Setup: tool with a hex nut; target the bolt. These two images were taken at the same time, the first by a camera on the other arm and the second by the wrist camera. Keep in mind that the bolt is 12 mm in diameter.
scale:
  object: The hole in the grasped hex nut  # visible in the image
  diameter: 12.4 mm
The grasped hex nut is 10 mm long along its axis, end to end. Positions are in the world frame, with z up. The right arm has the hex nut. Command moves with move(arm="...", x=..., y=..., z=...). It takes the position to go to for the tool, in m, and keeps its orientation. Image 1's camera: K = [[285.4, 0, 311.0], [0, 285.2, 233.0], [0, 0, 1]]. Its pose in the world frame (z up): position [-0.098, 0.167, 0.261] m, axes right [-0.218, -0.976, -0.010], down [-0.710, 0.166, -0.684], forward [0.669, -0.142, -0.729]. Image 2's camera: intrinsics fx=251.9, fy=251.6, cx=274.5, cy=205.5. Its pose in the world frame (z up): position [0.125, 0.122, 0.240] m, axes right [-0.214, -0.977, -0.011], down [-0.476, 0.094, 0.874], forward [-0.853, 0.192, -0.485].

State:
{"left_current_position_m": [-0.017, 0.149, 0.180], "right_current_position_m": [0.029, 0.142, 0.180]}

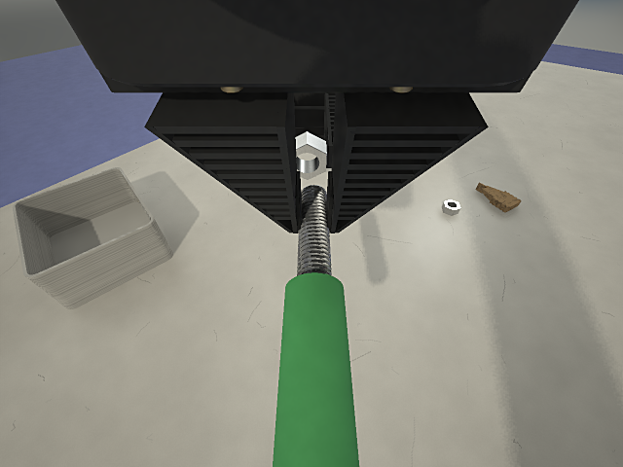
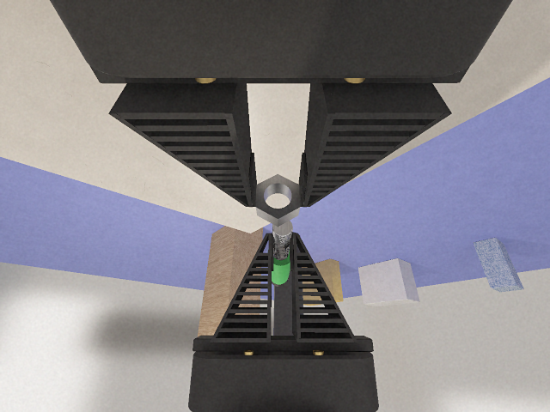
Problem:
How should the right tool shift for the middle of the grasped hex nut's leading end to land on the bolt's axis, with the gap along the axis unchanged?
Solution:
move(arm="right", x=0.028, y=0.139, z=0.180)
